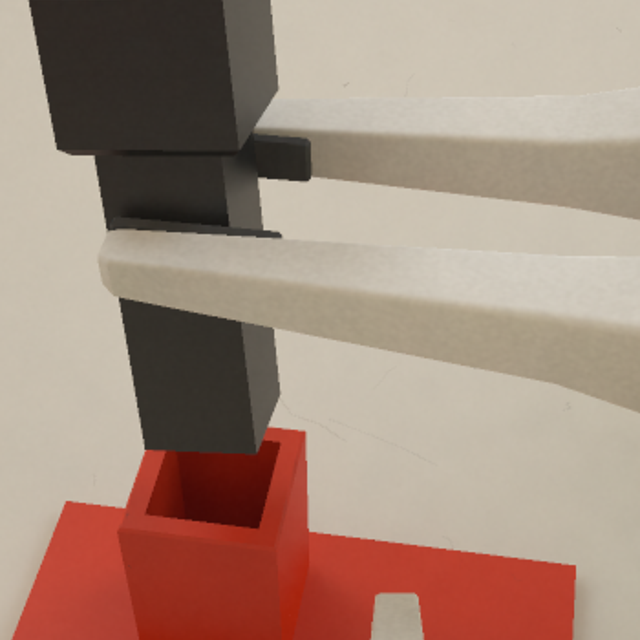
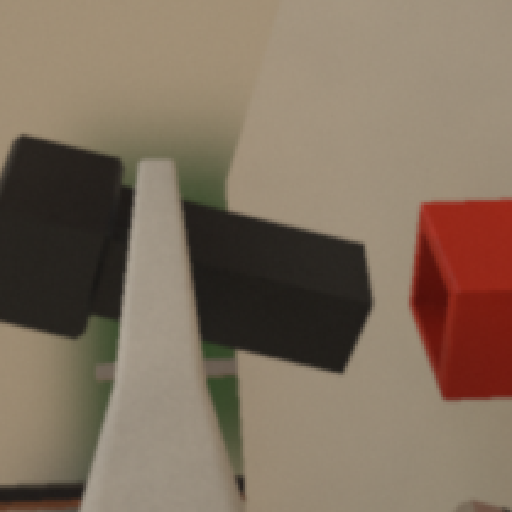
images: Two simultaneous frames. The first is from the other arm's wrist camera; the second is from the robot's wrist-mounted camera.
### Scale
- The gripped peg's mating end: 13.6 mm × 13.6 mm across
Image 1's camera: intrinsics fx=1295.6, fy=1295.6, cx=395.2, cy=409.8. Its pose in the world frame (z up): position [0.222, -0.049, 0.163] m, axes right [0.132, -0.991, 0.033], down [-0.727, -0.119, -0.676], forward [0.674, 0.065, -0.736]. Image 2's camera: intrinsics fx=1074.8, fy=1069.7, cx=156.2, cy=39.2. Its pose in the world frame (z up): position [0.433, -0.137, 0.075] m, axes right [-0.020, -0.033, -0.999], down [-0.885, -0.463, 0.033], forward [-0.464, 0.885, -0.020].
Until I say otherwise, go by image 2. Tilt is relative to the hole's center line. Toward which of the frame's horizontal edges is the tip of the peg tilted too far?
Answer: Toward the bottom edge
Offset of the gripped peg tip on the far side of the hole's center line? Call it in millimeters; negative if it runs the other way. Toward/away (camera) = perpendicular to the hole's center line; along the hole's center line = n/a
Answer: -0.4
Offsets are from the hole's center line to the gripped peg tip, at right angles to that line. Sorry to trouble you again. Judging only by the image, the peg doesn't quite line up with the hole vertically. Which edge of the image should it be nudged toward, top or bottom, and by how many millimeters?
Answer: Top, 0.9 mm
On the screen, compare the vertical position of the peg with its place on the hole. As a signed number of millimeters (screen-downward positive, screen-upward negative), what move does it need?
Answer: -0.9 mm
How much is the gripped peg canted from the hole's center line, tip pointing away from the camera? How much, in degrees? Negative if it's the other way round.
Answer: 5.3
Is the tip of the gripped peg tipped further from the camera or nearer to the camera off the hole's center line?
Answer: further
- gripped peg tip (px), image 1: (214, 421)
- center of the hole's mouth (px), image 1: (214, 477)
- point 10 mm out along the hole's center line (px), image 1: (209, 425)
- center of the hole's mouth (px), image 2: (430, 299)
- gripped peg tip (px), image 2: (354, 308)
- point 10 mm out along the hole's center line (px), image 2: (362, 301)
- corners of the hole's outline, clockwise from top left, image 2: (422, 228), (449, 294), (438, 372), (413, 303)
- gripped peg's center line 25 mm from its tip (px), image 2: (188, 268)
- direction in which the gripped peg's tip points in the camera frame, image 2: [0.97, 0.24, 0.04]
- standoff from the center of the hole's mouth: 11.4 mm
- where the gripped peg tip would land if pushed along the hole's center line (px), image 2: (431, 305)
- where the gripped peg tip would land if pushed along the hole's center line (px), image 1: (221, 480)
